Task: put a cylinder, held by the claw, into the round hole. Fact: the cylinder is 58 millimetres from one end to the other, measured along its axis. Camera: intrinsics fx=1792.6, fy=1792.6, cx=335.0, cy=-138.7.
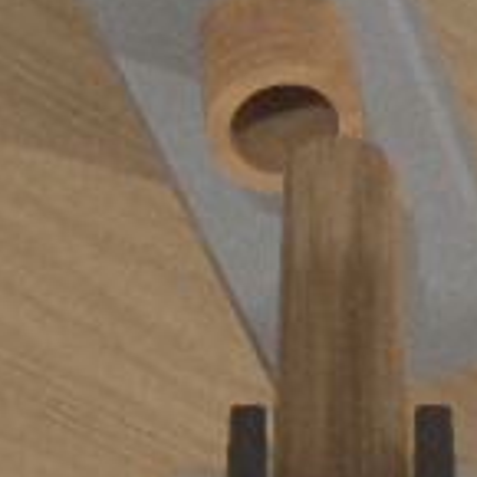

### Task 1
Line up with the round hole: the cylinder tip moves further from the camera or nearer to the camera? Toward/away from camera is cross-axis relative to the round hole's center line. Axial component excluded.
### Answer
further

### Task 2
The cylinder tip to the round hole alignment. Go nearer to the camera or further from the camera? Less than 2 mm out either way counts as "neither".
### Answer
neither

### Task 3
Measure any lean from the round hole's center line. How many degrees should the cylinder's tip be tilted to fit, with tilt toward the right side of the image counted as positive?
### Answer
-7°

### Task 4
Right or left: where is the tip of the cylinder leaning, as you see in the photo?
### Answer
right
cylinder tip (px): (339, 180)
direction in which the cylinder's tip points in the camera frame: [0.00, -0.48, 0.88]
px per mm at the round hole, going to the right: 11.9
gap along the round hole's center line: 8.8 mm
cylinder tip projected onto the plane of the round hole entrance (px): (326, 114)
